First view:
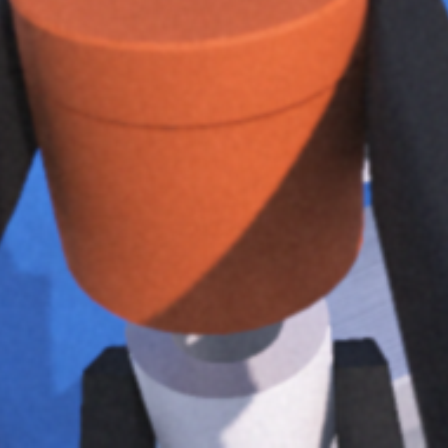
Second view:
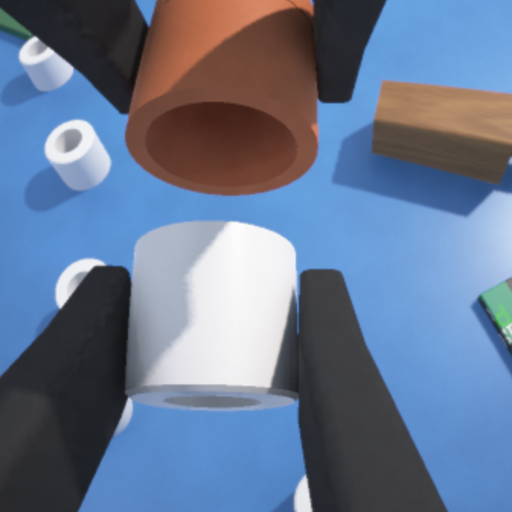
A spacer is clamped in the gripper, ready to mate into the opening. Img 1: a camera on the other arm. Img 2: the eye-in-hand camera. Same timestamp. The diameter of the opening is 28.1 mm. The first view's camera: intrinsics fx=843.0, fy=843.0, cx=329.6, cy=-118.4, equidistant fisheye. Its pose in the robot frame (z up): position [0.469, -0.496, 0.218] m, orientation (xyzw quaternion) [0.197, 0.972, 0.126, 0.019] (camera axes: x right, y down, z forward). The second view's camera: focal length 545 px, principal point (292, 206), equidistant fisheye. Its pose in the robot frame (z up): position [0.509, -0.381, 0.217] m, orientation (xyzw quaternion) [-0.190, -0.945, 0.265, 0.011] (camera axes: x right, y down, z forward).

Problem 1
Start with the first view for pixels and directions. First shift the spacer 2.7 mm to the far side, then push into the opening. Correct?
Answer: No. That move goes the wrong way. Tilt the spacer's rear end 2 degrees left, pivoting on its leading end. Shift the spacer 2.7 mm to the near side. Then push it straight in.
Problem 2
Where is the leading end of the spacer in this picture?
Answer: (226, 320)
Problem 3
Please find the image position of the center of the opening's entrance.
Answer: (211, 225)
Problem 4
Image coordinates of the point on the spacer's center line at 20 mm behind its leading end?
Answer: (243, 406)
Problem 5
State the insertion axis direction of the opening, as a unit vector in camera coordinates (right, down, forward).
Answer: [-0.01, -0.95, -0.30]
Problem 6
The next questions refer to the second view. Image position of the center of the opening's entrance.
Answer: (220, 149)
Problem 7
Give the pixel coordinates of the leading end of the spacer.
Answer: (214, 255)
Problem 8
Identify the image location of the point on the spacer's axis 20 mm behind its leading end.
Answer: (212, 371)
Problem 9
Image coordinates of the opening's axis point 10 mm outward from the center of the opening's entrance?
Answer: (216, 197)
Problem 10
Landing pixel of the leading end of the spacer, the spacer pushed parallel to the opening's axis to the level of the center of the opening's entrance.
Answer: (222, 157)
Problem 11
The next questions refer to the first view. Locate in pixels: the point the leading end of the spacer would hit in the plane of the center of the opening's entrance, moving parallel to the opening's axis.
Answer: (213, 210)
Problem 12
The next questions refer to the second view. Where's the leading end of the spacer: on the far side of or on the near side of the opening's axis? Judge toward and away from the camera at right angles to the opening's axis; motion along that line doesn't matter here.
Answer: Far side
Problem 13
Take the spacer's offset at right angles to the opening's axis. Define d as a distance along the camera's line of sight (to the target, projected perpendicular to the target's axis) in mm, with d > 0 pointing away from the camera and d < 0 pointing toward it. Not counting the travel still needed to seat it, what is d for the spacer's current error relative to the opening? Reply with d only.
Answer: 2.7
